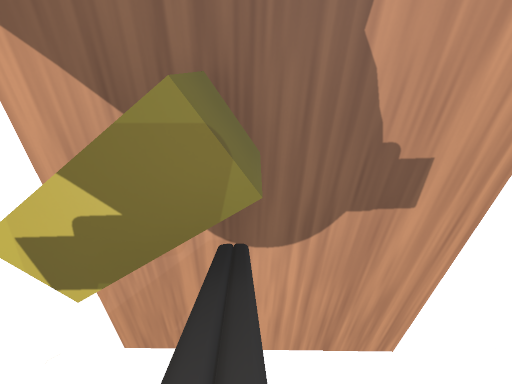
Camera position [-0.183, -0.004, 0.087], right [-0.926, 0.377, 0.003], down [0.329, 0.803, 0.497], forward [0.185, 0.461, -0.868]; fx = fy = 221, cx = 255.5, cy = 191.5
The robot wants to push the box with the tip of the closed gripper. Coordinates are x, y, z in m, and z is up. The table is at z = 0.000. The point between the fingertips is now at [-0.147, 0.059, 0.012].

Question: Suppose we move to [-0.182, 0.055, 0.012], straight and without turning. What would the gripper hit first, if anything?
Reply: Nothing

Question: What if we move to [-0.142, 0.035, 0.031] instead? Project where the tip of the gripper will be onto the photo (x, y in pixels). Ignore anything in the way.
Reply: [184, 242]
